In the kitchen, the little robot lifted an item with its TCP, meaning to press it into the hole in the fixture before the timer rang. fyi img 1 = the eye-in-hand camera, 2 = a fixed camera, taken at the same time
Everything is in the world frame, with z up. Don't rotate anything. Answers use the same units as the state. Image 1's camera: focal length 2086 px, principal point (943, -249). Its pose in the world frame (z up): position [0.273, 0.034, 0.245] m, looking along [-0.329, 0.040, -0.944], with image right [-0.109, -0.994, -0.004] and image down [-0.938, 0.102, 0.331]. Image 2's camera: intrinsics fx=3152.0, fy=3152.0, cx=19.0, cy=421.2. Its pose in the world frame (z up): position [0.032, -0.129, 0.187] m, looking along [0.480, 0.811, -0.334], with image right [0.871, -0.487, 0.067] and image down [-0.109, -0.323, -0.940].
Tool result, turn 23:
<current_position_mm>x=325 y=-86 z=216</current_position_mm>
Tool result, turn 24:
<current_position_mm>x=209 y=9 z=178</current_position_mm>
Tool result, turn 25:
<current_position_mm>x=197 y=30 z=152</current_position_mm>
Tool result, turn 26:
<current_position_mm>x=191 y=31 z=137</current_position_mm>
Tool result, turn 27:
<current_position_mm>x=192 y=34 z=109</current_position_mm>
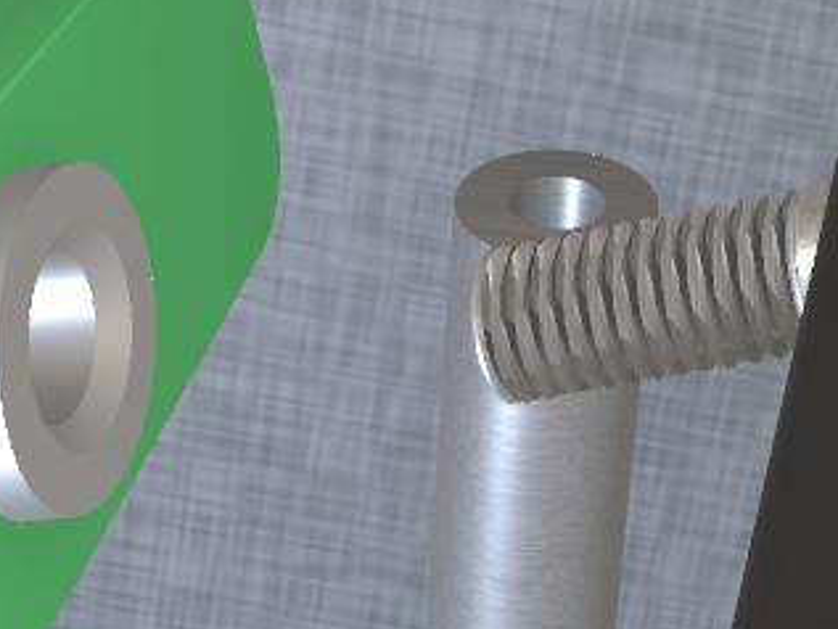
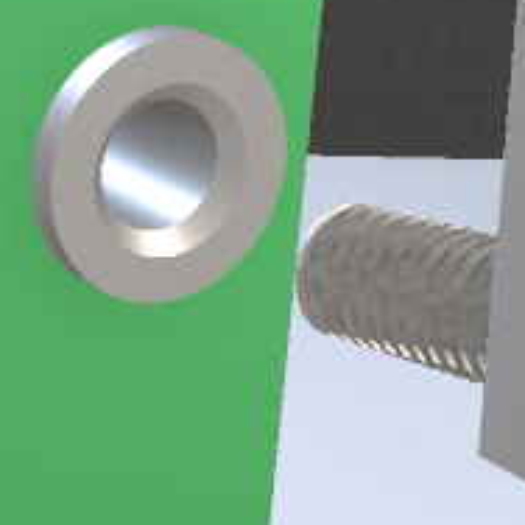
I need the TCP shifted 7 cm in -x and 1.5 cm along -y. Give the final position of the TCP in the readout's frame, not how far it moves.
x=122 y=19 z=109

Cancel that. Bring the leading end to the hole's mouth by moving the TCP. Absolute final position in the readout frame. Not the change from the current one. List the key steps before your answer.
Now at x=192 y=34 z=109
Move by x=2 y=31 z=0
x: 192 + 2 = 194
y: 34 + 31 = 65
z: 109 + 0 = 109
=> x=194 y=65 z=109
